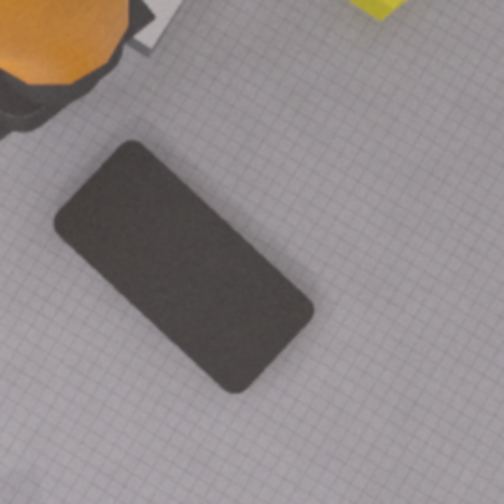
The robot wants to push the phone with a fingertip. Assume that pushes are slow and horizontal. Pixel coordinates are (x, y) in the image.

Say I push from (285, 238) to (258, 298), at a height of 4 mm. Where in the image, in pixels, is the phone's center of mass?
(182, 267)

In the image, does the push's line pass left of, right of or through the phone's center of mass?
Right of it

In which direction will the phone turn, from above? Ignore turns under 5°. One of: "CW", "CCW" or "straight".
CW
